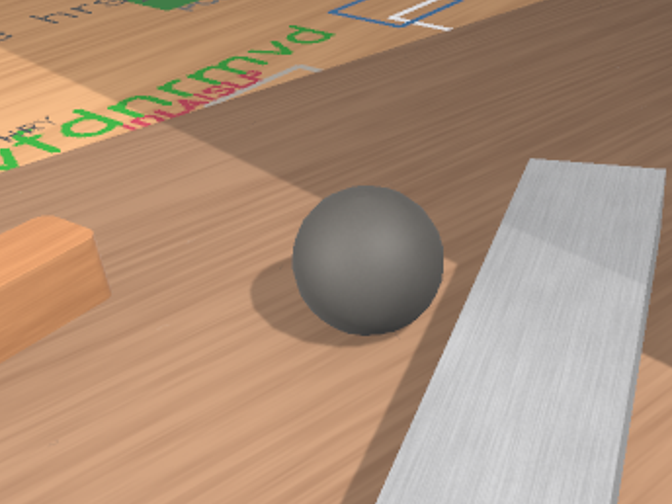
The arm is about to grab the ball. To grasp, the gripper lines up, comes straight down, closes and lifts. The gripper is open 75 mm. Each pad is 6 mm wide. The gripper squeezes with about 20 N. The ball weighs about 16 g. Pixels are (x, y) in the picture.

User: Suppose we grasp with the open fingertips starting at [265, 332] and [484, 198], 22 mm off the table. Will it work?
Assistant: Yes
